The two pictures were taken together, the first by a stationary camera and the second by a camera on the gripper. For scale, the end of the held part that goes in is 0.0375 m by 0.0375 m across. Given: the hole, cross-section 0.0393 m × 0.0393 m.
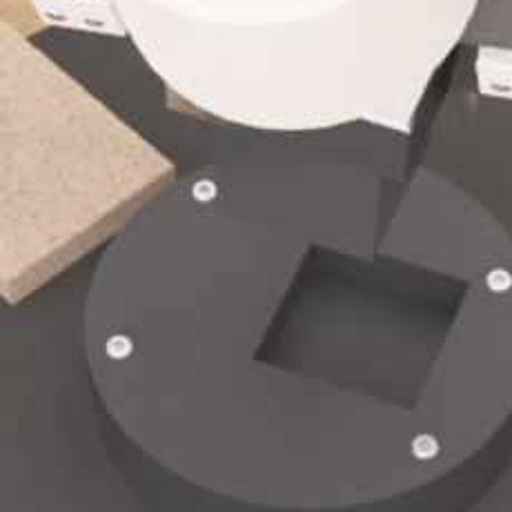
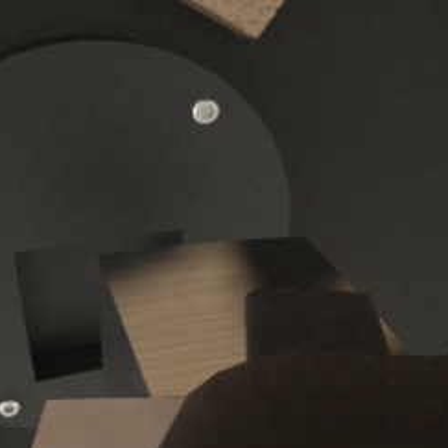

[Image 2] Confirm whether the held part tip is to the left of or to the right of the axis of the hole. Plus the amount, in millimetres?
17.0 mm right
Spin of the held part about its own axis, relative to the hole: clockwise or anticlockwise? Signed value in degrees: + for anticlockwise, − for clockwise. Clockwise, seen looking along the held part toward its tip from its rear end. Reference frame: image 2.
1
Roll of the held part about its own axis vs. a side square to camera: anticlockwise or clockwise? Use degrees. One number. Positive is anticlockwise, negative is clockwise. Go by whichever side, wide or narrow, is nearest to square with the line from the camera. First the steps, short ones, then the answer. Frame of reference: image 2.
Across its tip, its midline runs from (104, 340) to (279, 313)
Square to the camera, that would run from (115, 370) to (279, 282)
So it's rolled about 27° clockwise
So: -27
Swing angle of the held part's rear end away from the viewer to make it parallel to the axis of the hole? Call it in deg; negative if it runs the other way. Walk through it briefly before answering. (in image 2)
If it were straight, the held part would be seen about 42° from end-on
It's seen about 45° from end-on
Its rear end leans 45 - 42 = 3° away from the viewer, so its tip points toward the viewer
So: -3
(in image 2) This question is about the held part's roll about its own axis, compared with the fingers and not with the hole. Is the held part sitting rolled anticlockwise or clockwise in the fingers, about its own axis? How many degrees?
7 degrees clockwise
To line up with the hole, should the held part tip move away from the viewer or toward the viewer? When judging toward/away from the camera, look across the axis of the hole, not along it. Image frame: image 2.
Away
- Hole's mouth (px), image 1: (362, 320)
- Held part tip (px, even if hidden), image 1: (323, 178)
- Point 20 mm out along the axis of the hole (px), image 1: (363, 267)
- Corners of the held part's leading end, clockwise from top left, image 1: (278, 98), (425, 144), (370, 261), (218, 212)
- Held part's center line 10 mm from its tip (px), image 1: (324, 149)
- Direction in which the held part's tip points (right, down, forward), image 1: [-0.01, 0.56, 0.83]
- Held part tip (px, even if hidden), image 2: (196, 324)
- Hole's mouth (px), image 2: (102, 309)
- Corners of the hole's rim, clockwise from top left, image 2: (14, 252), (183, 230), (173, 355), (35, 382)
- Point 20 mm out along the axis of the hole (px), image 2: (121, 359)
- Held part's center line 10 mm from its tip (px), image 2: (215, 359)
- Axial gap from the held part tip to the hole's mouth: 30.7 mm
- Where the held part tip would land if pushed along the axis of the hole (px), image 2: (153, 251)
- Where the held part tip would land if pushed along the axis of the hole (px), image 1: (323, 262)
